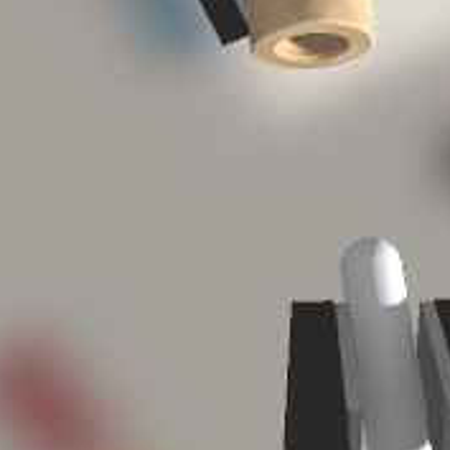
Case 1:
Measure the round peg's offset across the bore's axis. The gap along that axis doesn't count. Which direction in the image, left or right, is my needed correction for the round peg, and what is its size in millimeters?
Left, 5.2 mm
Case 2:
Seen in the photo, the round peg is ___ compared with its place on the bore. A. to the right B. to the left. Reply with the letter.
A
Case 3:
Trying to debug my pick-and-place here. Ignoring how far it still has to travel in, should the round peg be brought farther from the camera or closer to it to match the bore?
Closer
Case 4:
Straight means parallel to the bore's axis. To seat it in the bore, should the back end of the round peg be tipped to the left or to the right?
left
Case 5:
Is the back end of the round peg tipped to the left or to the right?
right
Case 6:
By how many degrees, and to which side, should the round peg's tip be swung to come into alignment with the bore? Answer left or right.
4.3 degrees, right
